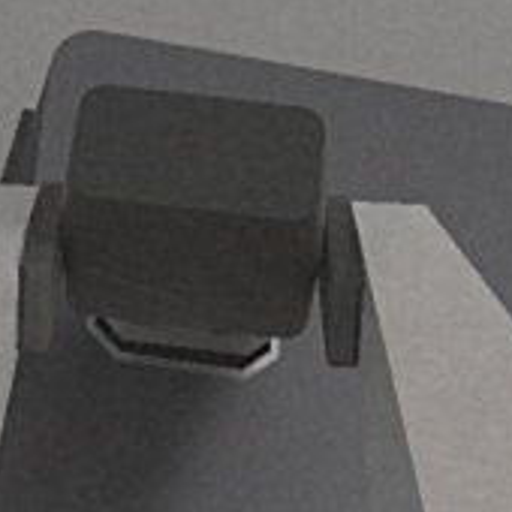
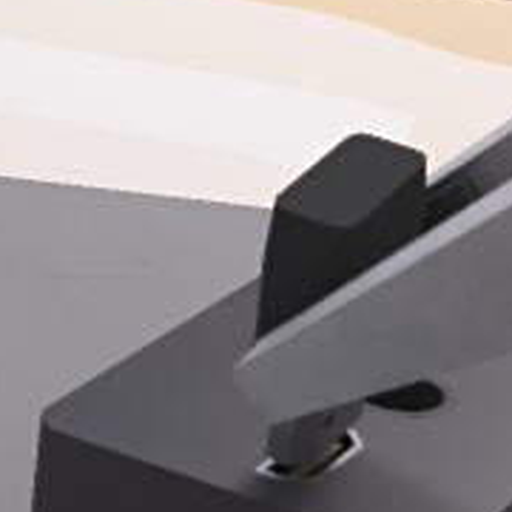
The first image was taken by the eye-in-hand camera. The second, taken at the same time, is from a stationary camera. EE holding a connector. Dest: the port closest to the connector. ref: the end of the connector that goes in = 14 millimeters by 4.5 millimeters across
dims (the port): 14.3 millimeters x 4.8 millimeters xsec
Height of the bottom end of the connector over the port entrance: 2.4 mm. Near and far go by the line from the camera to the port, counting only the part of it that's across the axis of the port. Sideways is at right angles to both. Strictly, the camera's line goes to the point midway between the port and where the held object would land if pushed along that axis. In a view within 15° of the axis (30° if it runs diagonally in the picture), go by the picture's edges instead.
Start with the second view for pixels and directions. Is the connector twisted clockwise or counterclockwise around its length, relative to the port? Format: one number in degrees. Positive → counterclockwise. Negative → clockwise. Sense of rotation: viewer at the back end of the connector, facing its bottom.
-2.6
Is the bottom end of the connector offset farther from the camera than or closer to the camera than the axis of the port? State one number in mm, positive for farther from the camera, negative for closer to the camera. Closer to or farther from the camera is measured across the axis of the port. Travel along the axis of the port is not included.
-0.1
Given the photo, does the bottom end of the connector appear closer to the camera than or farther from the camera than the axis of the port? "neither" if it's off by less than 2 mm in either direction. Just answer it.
neither
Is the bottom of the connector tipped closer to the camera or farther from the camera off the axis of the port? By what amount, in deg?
Farther, 11.4°
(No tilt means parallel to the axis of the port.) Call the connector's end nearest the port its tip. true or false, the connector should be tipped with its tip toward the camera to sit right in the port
true
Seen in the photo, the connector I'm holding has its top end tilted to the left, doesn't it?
Yes
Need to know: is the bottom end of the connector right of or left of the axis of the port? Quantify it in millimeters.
0.0 mm
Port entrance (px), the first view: [183, 332]
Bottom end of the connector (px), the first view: [189, 320]
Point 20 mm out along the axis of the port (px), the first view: [244, 220]
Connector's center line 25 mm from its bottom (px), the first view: [196, 176]
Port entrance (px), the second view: [315, 453]
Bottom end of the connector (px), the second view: [319, 432]
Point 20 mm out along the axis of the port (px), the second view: [348, 267]
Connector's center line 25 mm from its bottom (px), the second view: [347, 214]
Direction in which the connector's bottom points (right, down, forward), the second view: [-0.02, 0.71, 0.70]
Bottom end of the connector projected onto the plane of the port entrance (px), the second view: [315, 454]
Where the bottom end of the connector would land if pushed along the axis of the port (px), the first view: [182, 333]
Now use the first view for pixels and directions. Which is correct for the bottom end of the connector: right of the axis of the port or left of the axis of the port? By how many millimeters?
Left, 0.1 mm
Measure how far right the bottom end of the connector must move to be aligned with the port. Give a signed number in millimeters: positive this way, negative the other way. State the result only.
+0.1
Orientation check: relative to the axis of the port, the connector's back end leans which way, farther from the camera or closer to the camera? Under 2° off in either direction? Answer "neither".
Closer
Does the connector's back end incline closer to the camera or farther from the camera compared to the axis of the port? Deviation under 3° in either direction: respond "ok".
Closer
